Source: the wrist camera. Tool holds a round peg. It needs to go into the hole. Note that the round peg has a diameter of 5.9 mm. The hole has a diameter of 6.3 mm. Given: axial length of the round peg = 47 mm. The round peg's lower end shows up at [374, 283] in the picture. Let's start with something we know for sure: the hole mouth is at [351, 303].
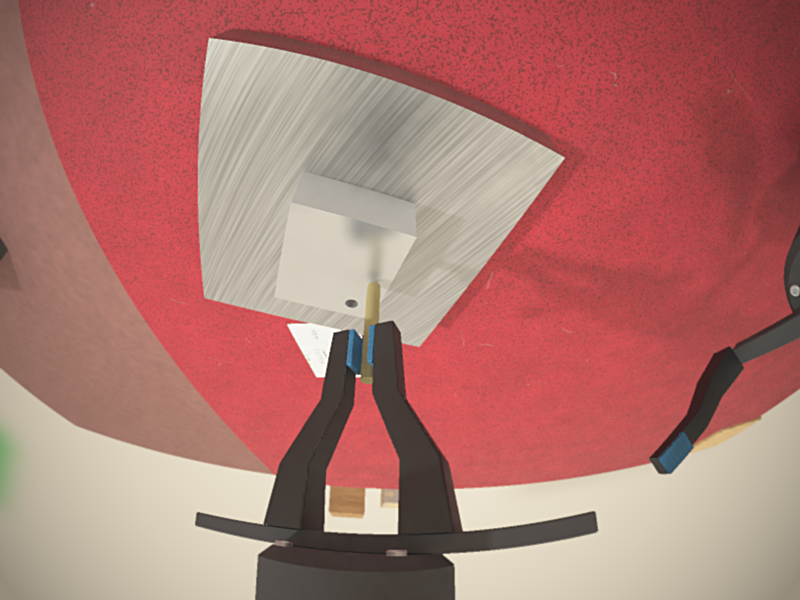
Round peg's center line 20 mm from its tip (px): [371, 320]
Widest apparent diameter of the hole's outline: 13 px
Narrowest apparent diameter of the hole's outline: 8 px
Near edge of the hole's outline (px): [351, 299]
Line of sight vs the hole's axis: 51.8 degrees
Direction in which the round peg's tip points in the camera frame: [0.00, -0.78, 0.63]
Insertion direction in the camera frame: [0.00, -0.77, 0.63]
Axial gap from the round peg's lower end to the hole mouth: 0.12 cm
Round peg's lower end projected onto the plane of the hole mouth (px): [374, 281]
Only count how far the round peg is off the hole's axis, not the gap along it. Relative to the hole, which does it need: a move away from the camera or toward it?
away
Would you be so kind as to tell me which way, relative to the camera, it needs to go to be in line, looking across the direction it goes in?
Away from the camera
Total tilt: 0.2 degrees
